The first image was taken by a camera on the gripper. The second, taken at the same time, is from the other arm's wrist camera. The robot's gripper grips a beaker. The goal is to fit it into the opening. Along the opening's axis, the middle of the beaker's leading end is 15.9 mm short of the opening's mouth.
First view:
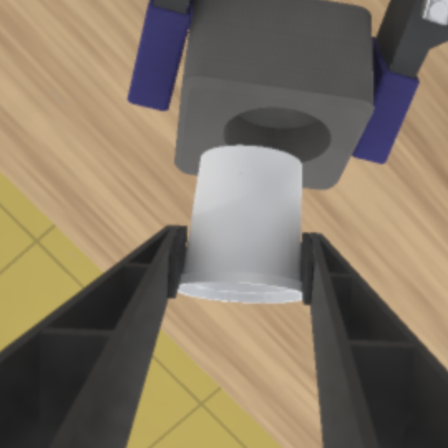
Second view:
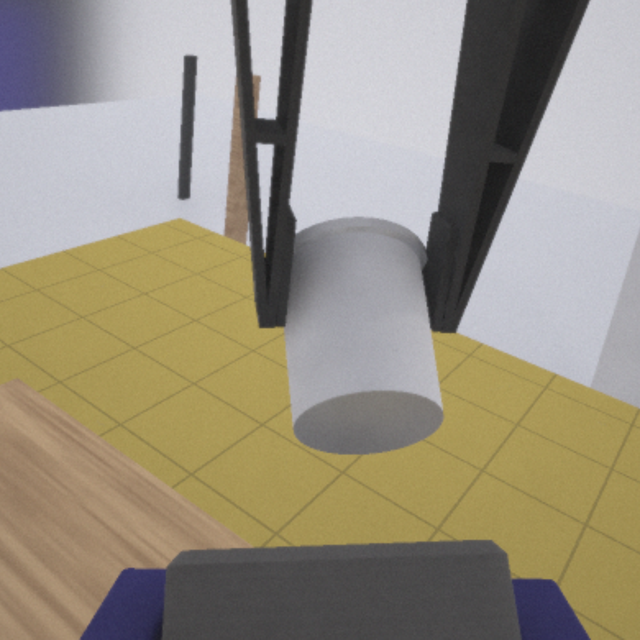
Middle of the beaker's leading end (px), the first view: (251, 162)
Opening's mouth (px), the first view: (277, 138)
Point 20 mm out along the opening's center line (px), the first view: (273, 209)
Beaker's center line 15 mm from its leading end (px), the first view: (246, 228)
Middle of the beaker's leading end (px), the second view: (368, 425)
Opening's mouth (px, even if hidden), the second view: (316, 552)
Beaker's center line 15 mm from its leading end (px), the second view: (357, 337)
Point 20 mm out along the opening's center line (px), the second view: (311, 419)
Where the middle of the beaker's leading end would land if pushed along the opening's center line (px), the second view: (377, 544)
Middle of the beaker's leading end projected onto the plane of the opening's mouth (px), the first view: (256, 103)
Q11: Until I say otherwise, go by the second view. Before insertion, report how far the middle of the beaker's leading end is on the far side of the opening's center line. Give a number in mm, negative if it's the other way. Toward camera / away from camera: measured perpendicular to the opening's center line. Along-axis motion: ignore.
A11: -12.6
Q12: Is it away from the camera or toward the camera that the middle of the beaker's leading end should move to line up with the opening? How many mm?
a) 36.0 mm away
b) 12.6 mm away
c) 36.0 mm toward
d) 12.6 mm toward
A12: b
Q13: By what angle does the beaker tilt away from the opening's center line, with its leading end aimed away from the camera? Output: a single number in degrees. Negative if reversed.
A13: -11.5
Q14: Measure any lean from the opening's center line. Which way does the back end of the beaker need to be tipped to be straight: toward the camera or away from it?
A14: The back end needs to be tipped toward the camera.
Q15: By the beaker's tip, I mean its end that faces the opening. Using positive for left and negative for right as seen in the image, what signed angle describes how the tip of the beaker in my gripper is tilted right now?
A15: -1.9°
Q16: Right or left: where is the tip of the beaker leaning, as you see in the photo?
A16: right
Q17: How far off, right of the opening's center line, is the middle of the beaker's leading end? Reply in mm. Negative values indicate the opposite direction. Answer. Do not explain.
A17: 8.9
